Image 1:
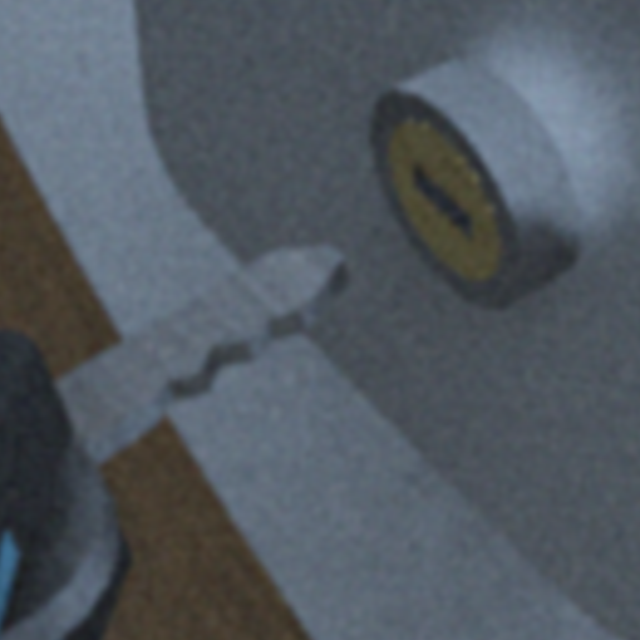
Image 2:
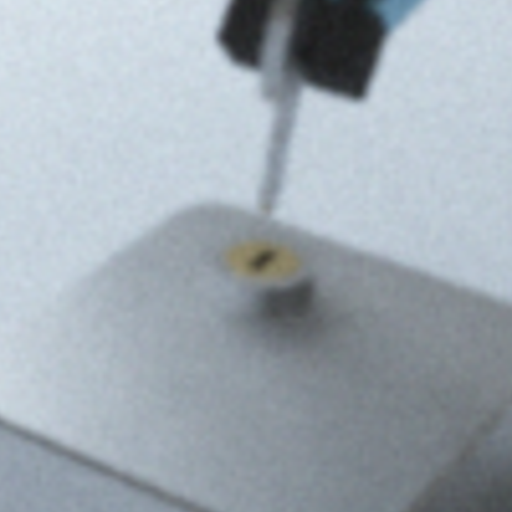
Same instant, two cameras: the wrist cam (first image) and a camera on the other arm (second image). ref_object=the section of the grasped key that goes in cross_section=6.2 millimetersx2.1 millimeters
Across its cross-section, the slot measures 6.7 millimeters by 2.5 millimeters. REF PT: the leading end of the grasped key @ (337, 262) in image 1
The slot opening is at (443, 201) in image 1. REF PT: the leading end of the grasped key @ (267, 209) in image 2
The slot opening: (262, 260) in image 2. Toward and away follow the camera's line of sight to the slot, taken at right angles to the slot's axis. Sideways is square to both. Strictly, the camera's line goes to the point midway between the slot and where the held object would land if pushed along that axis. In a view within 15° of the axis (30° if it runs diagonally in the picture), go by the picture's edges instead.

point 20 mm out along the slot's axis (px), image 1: (204, 331)
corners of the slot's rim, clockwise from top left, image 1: (413, 161), (474, 217), (473, 242), (413, 186)
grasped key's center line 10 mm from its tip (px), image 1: (216, 337)
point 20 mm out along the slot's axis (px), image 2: (271, 148)
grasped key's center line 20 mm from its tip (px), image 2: (288, 100)
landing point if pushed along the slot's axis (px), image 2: (263, 260)
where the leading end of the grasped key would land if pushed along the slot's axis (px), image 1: (444, 204)
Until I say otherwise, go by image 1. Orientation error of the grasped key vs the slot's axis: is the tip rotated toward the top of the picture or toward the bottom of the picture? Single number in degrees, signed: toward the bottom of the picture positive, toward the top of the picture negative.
-3
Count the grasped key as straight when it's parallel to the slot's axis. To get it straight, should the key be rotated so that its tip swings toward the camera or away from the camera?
Away from the camera
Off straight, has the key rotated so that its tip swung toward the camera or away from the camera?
Toward the camera
